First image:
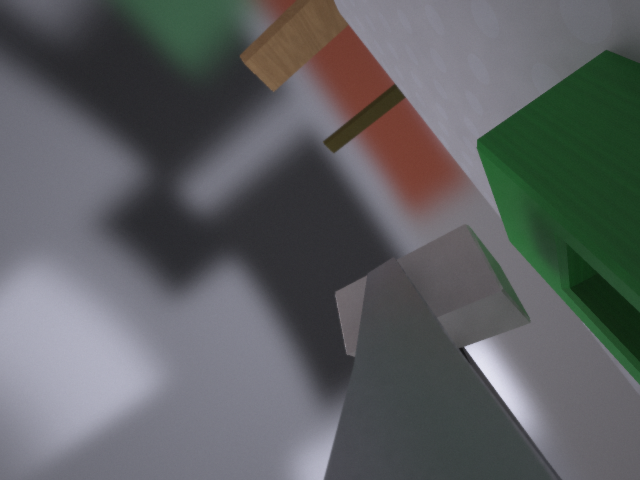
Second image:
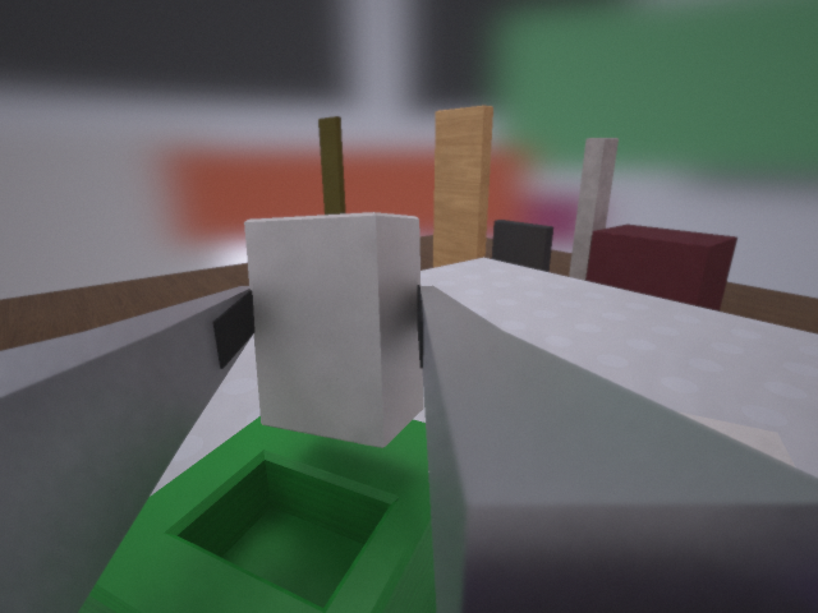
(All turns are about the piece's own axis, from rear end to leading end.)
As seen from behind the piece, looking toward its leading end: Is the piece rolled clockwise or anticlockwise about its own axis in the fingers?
clockwise
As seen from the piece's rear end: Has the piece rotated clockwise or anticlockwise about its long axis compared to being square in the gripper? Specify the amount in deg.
clockwise, 24°
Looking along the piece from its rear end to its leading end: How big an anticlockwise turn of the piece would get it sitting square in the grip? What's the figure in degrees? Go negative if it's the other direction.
24
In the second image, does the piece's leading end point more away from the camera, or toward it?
away
